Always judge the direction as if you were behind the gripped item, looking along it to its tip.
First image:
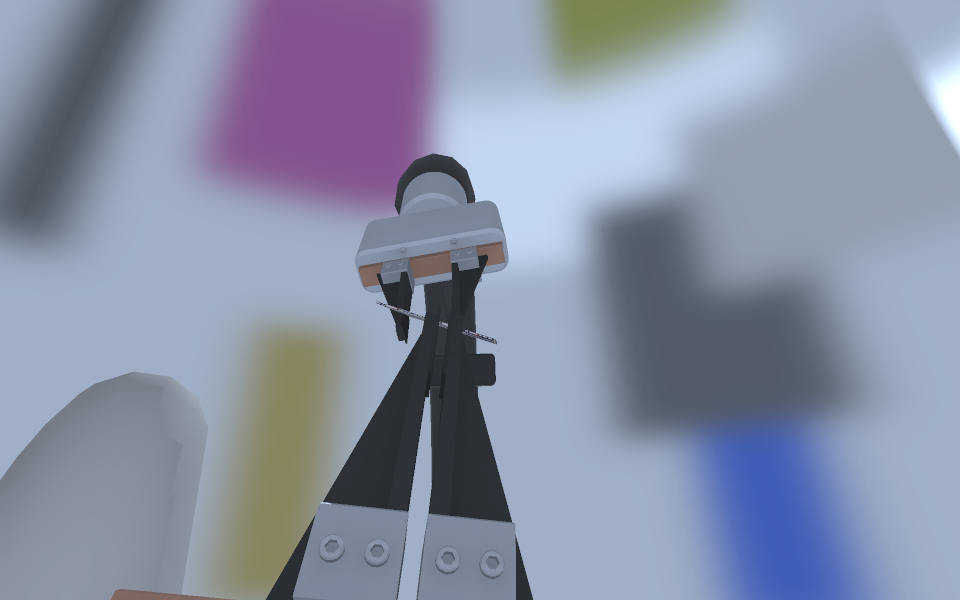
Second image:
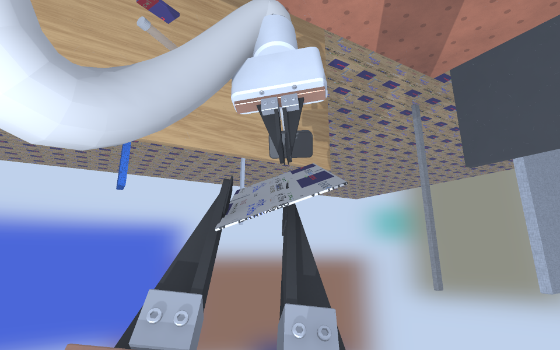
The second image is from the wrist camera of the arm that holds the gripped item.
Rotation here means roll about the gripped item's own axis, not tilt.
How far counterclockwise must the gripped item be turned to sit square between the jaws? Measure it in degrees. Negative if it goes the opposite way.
-27

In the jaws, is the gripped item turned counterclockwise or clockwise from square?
counterclockwise
